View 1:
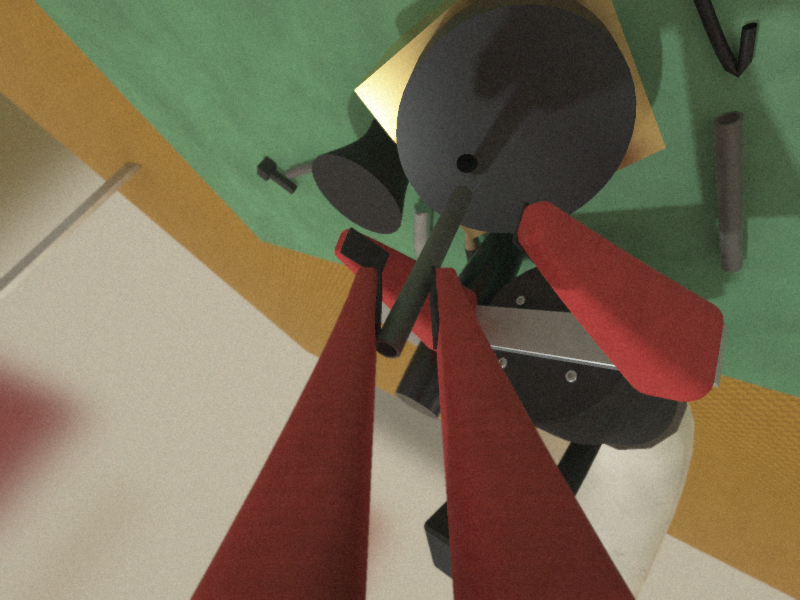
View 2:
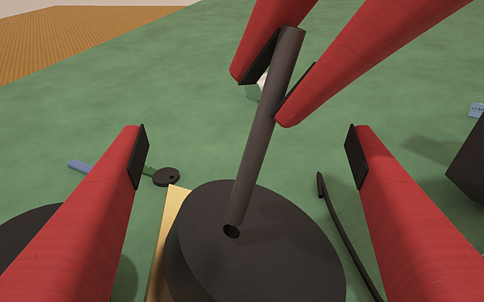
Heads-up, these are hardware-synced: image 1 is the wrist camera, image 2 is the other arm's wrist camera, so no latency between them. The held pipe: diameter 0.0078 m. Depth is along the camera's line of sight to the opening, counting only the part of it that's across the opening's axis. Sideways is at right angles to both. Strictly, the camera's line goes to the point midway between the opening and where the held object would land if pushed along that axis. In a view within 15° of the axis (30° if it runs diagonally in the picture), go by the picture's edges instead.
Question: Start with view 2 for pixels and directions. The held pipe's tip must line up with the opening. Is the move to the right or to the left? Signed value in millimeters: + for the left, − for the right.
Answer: -1.7

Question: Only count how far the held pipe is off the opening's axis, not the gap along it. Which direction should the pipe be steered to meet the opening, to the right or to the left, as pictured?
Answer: It should be steered to the right.

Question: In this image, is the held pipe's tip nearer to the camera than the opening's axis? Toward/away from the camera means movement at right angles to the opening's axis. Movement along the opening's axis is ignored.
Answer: Yes

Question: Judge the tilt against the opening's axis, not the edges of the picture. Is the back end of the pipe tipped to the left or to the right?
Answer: left

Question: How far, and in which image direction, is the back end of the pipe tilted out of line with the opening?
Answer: 11° to the left

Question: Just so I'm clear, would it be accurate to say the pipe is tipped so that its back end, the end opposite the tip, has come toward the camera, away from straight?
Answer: No

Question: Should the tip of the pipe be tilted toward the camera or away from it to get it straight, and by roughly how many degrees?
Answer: Away from the camera, 2°

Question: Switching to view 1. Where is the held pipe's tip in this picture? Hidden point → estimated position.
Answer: (462, 194)

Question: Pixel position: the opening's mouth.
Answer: (466, 163)

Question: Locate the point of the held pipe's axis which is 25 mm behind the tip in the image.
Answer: (442, 234)

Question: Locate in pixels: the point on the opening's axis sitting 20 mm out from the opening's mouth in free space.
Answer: (462, 192)

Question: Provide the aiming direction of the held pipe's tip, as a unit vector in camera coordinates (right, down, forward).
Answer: [0.36, -0.70, 0.61]

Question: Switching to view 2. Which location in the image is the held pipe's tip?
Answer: (233, 219)

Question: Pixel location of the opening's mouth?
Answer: (231, 231)

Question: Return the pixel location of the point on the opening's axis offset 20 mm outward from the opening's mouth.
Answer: (251, 198)

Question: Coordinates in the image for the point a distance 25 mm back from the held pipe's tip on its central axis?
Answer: (250, 167)

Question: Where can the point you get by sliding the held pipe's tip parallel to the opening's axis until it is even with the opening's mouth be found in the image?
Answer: (222, 237)

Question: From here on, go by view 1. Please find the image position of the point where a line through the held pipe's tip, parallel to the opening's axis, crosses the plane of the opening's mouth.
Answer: (464, 179)
